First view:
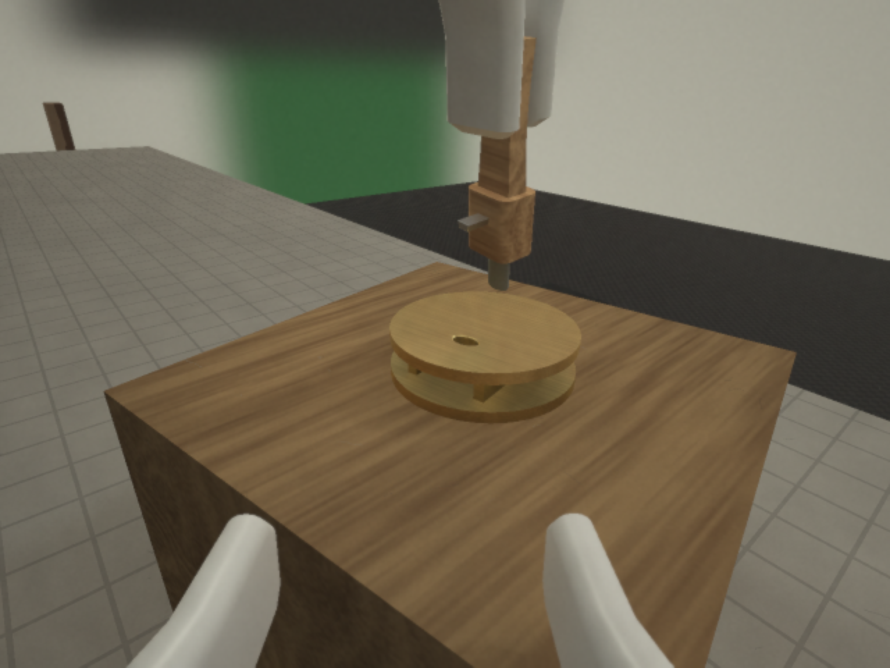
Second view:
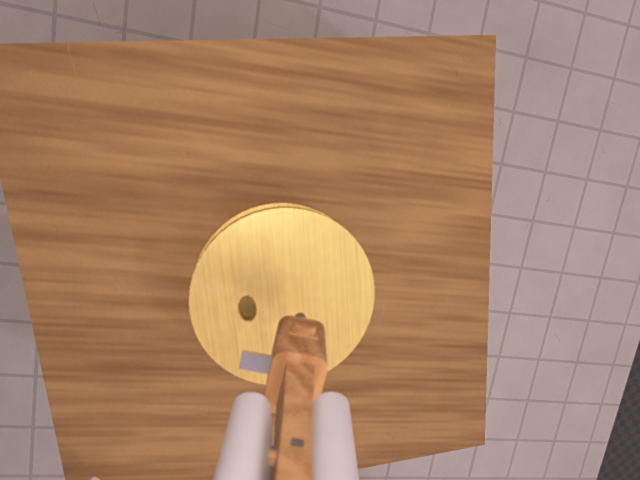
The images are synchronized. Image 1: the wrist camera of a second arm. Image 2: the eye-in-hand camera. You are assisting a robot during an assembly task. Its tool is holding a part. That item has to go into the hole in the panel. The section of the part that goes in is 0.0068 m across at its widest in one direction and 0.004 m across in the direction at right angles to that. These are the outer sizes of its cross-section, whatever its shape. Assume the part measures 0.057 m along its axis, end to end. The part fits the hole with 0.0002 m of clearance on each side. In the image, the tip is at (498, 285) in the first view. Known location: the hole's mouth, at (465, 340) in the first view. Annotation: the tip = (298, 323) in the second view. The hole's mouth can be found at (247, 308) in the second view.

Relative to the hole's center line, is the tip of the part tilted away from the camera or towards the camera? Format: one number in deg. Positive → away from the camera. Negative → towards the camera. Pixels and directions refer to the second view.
-3

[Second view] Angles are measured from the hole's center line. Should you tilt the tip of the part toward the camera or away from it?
away

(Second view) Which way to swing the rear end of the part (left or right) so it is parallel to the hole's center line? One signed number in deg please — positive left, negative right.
-10

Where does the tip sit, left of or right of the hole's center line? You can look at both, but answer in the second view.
right

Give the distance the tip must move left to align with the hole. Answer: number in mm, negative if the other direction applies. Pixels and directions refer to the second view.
12

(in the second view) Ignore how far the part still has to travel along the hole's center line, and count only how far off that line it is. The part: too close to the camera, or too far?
Too far

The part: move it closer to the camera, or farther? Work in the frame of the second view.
Closer

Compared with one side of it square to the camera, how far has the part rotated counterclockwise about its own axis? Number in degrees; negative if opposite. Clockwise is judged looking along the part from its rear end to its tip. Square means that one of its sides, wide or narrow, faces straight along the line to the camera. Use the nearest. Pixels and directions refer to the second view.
-9

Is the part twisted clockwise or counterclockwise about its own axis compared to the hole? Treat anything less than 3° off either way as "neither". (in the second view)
clockwise

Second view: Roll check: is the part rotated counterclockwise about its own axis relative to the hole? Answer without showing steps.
no

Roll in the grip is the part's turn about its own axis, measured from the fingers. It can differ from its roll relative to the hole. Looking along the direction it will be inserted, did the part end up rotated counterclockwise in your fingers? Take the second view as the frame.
No
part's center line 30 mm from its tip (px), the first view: (502, 172)
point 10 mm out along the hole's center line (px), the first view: (467, 304)
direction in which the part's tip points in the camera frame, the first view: [0.03, 0.81, 0.59]
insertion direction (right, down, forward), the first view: [-0.02, 0.90, 0.44]
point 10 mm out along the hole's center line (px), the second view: (248, 322)
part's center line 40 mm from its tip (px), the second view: (292, 435)
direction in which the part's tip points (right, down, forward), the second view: [-0.02, -0.28, 0.96]
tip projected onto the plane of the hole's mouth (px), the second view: (292, 307)
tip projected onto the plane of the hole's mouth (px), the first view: (495, 325)

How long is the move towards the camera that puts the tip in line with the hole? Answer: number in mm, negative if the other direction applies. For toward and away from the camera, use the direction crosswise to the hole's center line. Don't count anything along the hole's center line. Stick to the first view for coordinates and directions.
10

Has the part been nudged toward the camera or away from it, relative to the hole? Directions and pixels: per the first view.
Away from it
